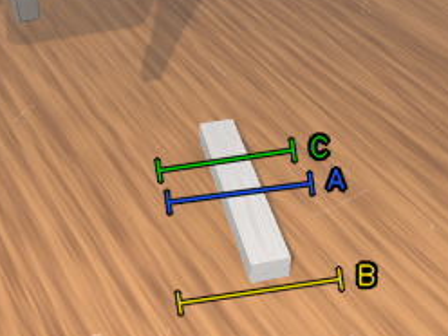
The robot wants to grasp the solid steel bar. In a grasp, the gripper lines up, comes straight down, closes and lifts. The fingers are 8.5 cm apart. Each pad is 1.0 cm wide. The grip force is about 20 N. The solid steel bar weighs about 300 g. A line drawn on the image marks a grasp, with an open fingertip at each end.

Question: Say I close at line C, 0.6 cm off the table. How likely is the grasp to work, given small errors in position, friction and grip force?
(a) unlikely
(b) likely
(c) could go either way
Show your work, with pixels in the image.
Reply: Open fingertips: (158, 170) and (292, 150)
Way in: clear.
The fingers overlap it by 0.9 cm from their tips.
Width at the pads: 2.1 cm
Once gripped, the pads press on it head-on.
Weight: about 300 g
Center of mass: (240, 193), 3.3 cm horizontally from the middle of where it's gripped
The pads can hold that.
Answer: b
